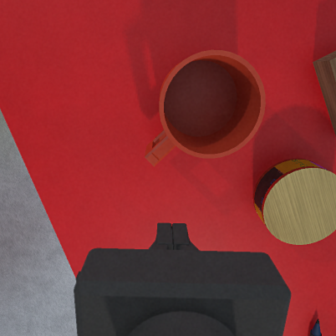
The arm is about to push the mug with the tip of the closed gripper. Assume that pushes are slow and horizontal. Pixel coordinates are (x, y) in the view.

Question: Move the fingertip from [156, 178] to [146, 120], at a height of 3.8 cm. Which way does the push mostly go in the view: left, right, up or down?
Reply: up

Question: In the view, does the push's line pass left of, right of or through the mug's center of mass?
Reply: Left of it

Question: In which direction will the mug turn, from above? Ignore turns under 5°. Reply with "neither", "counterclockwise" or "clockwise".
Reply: clockwise
